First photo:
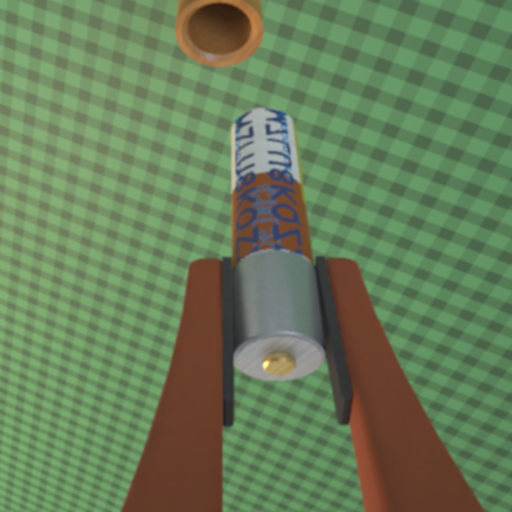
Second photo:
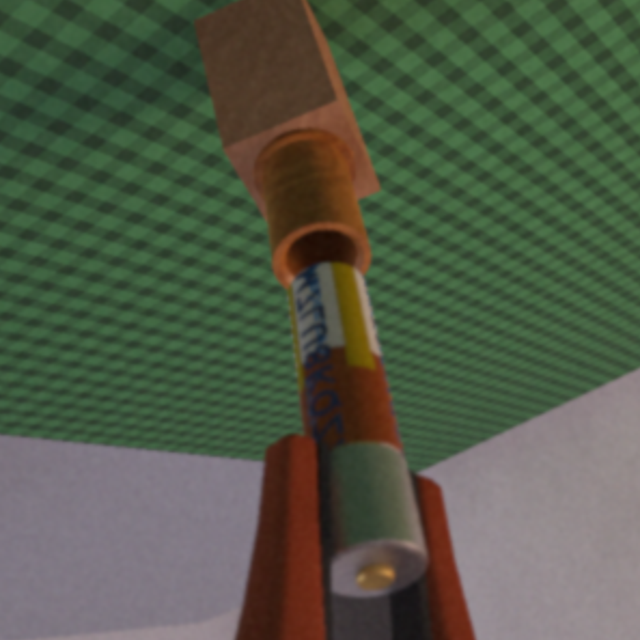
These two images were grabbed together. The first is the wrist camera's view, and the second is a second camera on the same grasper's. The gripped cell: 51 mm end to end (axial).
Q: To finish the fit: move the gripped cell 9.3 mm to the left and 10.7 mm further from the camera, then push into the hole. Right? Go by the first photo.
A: Not yet. That move goes the wrong way. Swing the gripped cell's tail end 2° further from the camera, pivoting on its tip. Move the gripped cell 9.3 mm to the left and 10.7 mm nearer to the camera. Then push it straight in.
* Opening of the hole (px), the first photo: x=219, y=32
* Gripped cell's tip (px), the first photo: x=263, y=130
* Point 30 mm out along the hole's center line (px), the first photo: x=218, y=120
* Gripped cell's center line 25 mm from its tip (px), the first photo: x=270, y=223
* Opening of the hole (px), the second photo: x=322, y=261
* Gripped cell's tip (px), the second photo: x=326, y=289
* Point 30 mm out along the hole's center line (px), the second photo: x=344, y=372
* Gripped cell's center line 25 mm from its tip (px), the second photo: x=346, y=408
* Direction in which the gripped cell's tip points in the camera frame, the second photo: [-0.10, -0.57, 0.81]
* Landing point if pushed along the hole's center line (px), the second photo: x=311, y=210
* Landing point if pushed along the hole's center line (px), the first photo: x=258, y=65
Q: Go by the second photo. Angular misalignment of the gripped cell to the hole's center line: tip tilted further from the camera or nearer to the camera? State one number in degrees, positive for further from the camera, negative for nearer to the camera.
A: -2
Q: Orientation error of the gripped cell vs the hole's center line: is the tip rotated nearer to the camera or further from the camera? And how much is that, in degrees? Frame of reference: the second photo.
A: 2° nearer
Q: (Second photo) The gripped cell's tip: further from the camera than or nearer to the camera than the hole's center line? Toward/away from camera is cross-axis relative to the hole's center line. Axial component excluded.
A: Nearer
